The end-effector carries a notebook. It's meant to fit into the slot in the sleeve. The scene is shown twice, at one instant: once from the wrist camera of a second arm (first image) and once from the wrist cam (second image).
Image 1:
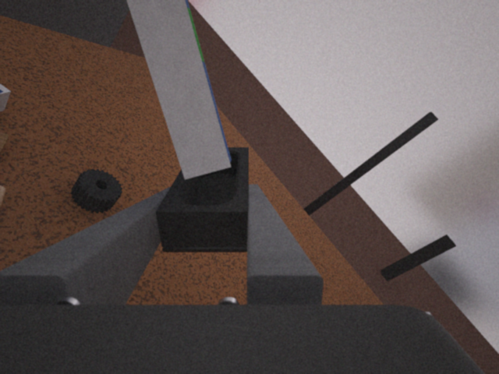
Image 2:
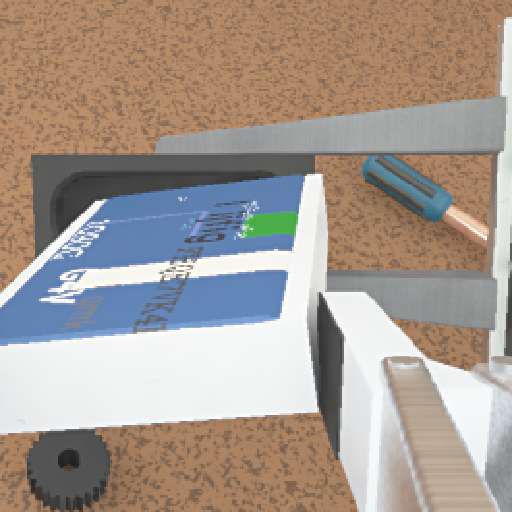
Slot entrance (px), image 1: (214, 171)
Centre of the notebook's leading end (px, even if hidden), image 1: (210, 161)
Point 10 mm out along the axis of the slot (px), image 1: (213, 155)
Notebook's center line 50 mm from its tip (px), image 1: (182, 66)
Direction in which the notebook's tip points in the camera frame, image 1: [0.25, 0.94, 0.25]
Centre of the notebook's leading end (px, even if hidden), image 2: (209, 217)
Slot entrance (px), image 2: (174, 215)
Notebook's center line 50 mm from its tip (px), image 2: (181, 269)
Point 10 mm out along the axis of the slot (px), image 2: (174, 216)
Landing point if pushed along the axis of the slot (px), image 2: (207, 216)
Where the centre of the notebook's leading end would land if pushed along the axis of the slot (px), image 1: (211, 178)
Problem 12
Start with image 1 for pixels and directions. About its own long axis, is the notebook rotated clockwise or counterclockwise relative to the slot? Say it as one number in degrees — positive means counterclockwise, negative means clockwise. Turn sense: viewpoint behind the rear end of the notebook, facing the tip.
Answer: 8
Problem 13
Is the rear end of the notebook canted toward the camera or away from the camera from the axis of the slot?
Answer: Away
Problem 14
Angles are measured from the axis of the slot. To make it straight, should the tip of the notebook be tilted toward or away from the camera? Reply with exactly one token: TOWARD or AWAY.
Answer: AWAY
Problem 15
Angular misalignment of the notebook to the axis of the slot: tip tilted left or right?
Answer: Right
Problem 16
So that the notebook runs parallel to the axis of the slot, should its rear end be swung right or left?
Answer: Right
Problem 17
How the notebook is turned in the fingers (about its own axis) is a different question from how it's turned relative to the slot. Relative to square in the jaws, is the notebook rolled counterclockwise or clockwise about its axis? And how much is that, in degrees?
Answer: Counterclockwise, 9 degrees
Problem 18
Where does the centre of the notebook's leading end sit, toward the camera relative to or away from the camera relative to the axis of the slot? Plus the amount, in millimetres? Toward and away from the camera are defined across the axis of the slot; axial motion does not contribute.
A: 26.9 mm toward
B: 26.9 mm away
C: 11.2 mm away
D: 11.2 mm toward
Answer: D
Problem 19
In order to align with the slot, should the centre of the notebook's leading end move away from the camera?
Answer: Yes
